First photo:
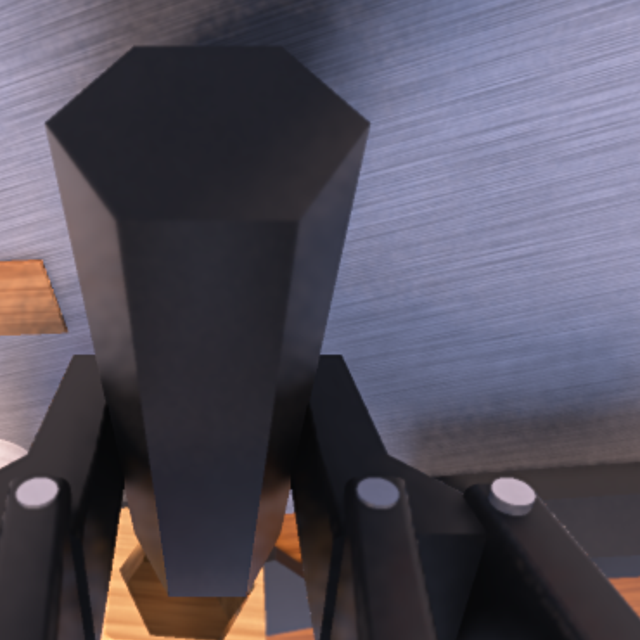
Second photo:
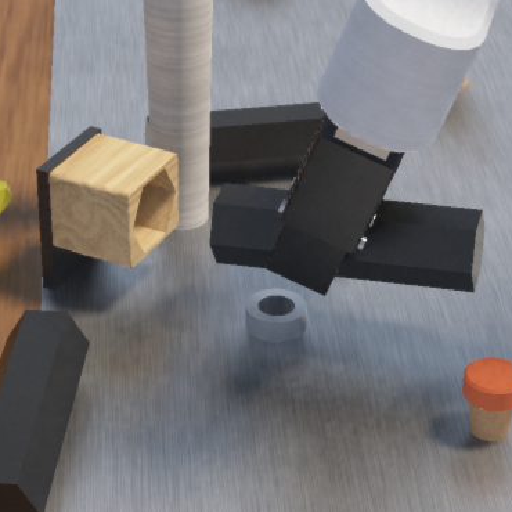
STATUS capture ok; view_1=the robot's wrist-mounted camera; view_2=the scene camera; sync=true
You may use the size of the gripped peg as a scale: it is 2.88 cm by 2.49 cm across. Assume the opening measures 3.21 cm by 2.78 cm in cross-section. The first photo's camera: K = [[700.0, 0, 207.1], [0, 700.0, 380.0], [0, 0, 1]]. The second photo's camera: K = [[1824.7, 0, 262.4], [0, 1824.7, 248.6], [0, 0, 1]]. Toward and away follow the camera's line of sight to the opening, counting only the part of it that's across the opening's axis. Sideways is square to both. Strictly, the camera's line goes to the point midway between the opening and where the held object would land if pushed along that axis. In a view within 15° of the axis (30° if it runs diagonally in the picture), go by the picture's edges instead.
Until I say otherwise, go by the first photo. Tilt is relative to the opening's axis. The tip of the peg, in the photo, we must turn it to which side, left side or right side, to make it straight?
left

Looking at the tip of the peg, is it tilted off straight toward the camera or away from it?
Away

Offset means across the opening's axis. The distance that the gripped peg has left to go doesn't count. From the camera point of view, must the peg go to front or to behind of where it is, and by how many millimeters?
To behind, 1.8 mm

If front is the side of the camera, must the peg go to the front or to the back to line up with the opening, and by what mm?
To the back, 1.8 mm.

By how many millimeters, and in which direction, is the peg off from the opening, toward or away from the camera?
1.8 mm toward the camera
